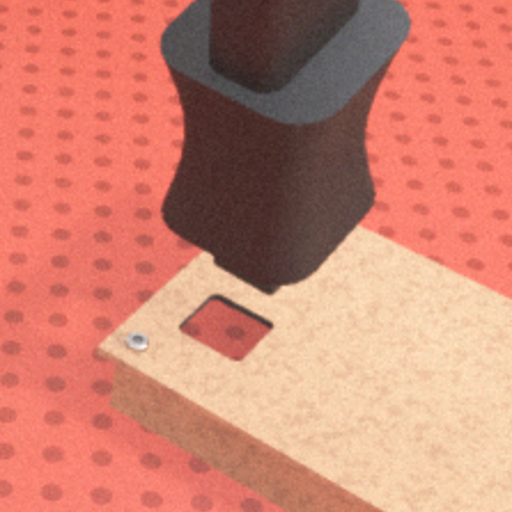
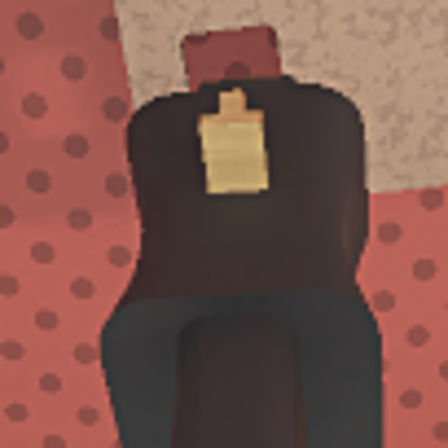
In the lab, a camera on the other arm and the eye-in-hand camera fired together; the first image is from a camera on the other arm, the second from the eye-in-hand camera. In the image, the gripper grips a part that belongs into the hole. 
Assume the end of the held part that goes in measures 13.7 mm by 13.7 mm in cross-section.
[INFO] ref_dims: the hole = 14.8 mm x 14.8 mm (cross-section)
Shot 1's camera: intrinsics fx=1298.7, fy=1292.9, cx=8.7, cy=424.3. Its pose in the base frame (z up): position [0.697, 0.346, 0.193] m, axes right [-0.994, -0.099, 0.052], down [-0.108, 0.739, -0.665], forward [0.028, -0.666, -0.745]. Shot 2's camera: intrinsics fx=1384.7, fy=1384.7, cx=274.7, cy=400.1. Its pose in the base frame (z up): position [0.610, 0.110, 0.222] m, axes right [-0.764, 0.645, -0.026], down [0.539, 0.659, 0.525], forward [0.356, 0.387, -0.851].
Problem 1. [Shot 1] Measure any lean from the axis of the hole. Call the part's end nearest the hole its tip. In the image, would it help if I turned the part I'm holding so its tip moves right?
No
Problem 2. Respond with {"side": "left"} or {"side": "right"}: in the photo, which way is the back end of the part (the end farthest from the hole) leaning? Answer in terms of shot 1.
{"side": "left"}
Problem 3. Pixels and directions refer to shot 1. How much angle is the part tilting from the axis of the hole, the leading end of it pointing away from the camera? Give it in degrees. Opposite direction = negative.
13
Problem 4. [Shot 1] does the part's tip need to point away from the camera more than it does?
no
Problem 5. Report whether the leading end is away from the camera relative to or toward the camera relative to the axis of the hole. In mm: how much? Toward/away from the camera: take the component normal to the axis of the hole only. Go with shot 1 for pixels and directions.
toward, 1.1 mm
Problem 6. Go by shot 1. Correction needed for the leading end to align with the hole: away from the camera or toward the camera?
away
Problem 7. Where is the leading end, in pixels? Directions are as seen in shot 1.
(262, 258)
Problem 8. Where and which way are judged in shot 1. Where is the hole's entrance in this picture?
(226, 326)
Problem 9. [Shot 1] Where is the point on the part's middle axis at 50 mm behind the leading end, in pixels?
(281, 56)
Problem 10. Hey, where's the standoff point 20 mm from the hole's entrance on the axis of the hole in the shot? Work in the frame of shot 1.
(245, 249)
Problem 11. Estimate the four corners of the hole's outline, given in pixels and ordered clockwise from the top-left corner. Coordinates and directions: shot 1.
(175, 328), (215, 291), (277, 324), (238, 364)
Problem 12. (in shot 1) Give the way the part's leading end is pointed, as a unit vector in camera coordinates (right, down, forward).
[0.11, 0.51, 0.85]
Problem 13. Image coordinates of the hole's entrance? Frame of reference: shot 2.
(234, 76)
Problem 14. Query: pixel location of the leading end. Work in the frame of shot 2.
(251, 117)
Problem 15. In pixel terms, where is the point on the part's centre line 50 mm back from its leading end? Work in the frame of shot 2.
(246, 366)
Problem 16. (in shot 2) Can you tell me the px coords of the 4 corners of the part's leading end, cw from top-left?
(200, 81), (294, 74), (301, 152), (211, 159)
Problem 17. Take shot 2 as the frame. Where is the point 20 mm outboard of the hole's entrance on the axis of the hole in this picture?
(227, 123)
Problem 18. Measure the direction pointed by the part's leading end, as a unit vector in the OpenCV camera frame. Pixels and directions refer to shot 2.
[0.00, -0.72, 0.70]
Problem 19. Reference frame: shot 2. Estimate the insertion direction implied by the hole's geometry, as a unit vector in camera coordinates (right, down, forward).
[0.03, -0.53, 0.85]
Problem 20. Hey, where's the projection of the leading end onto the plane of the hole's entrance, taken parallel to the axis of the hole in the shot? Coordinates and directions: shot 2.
(257, 72)
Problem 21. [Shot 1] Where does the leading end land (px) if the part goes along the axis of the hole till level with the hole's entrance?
(242, 334)
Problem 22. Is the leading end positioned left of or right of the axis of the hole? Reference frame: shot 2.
right
